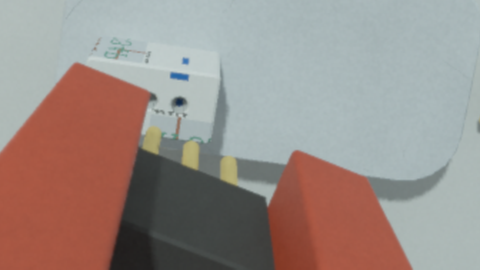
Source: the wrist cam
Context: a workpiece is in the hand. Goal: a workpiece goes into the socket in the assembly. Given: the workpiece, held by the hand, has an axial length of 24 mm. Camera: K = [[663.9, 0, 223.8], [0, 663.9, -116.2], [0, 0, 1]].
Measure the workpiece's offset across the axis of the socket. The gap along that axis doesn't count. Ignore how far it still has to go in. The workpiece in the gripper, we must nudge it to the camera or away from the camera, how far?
Away from the camera, 7 mm.
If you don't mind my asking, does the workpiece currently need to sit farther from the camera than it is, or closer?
farther
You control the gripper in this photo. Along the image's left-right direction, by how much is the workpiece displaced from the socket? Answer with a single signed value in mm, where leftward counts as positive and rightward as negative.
-7 mm
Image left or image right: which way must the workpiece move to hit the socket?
Image left
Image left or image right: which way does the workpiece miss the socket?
Image right
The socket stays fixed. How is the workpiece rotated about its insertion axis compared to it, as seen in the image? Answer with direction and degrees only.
clockwise 14 degrees
